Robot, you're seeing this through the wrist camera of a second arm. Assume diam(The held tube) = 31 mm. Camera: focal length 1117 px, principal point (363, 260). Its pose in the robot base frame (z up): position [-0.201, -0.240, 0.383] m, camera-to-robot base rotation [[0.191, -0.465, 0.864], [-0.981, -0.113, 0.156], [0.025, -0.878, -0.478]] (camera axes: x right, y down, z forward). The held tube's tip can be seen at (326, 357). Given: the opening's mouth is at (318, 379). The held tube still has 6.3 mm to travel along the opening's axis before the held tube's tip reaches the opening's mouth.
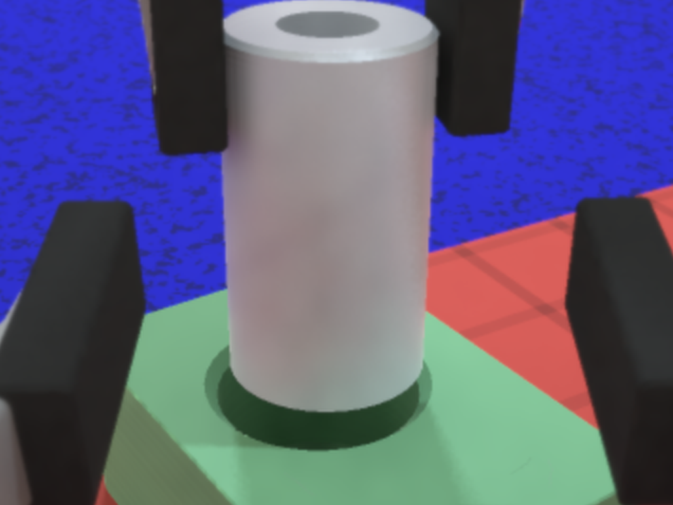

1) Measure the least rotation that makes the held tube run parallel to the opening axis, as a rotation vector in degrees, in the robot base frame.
[1, -2, 0]

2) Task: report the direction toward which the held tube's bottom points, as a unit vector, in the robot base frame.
[-0.03, -0.02, -1.00]

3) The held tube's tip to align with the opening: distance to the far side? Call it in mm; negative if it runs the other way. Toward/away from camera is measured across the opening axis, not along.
2.9

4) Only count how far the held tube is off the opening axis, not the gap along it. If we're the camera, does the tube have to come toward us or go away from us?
away from us

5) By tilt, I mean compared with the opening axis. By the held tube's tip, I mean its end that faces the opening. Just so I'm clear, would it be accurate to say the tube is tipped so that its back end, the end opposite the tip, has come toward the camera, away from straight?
No

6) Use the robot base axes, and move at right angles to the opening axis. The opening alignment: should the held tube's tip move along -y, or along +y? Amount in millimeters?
+y, 1.9 mm
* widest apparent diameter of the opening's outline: 203 px
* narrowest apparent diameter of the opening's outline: 116 px
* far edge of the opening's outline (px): (319, 325)
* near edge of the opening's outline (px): (317, 442)
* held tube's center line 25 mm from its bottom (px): (327, 215)
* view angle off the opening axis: 55°
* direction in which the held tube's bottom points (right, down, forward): [-0.02, 0.90, 0.45]
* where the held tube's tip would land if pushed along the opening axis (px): (326, 389)
